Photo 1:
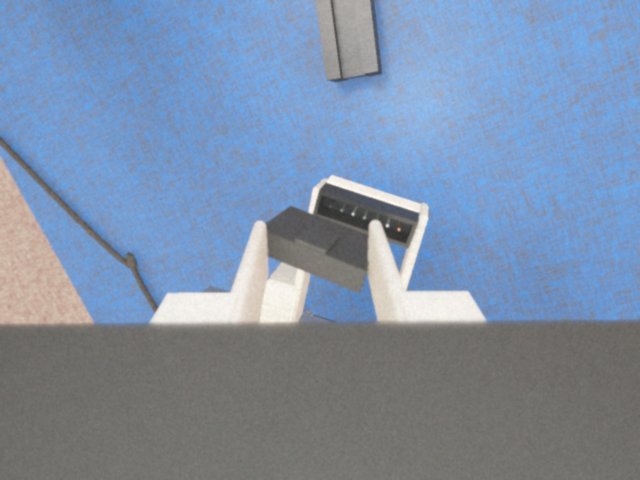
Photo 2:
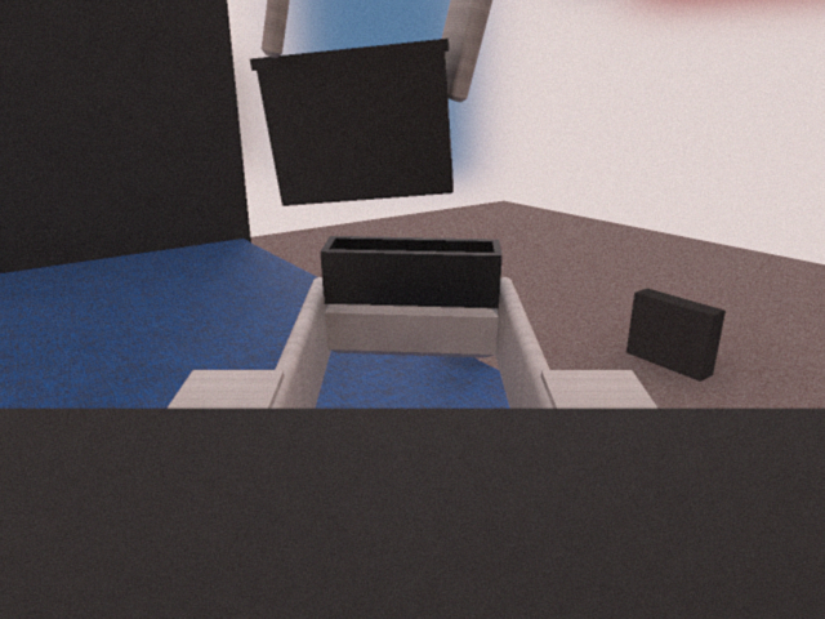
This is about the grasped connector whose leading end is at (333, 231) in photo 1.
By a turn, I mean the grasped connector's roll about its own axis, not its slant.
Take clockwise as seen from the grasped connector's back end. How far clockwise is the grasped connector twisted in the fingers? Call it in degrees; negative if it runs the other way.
+16

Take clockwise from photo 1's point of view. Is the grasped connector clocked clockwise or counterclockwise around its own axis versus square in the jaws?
clockwise

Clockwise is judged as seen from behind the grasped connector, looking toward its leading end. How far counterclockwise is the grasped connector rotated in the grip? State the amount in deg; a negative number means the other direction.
-16

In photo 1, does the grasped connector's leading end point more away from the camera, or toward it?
away
